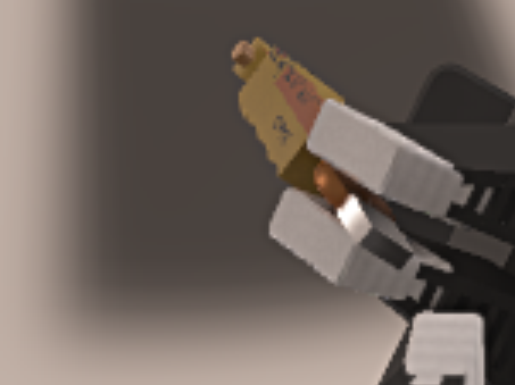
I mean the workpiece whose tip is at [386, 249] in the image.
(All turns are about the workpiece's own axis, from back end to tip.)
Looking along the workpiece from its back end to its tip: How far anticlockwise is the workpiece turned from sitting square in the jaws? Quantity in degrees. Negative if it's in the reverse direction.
+9.7
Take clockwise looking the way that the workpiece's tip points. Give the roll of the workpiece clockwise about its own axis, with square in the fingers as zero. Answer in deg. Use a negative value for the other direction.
-9.7
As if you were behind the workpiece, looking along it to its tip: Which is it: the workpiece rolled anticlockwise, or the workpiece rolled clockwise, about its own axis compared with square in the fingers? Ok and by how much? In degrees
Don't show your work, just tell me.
Anticlockwise, 9.7°
